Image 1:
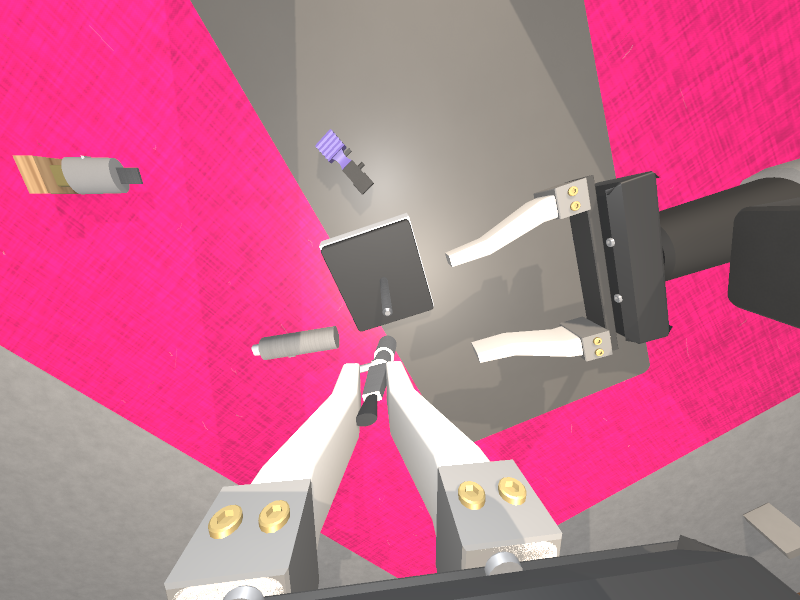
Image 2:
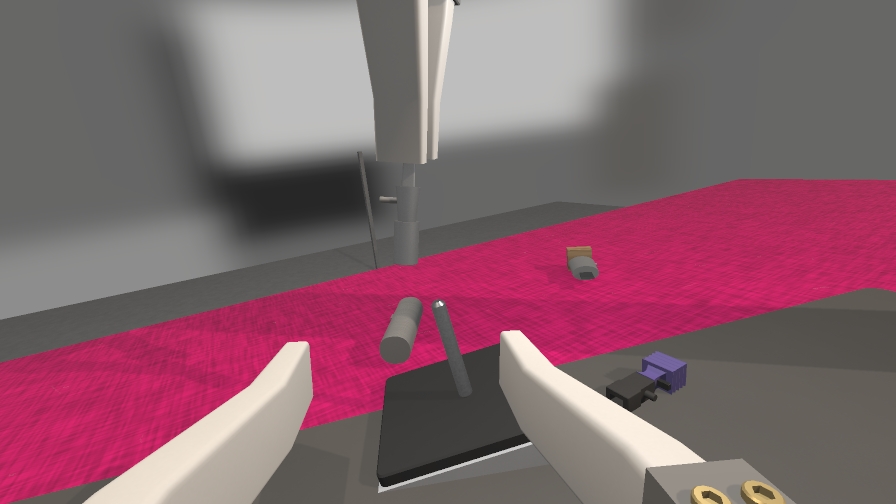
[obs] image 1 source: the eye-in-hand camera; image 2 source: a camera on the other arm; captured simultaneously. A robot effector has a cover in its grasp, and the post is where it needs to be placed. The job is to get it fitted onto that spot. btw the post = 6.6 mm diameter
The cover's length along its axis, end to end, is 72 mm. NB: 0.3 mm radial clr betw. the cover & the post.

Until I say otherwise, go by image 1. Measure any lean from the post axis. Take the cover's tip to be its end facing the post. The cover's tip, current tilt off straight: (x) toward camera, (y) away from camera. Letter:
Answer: y
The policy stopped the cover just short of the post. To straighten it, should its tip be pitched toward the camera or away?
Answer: Its tip should be pitched toward the camera.
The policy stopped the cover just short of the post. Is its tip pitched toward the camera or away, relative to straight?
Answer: Its tip is pitched away from the camera.
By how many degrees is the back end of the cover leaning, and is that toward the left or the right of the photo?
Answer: 8°, toward the left.
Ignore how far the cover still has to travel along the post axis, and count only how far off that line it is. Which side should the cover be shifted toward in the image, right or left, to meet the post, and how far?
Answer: Right, 2.2 mm
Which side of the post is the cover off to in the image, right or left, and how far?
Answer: Left, 2.2 mm
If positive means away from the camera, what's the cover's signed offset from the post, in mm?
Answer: +9.2 mm
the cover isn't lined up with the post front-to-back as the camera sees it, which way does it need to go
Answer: forward, toward the camera
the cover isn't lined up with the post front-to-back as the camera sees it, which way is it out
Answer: back, away from the camera
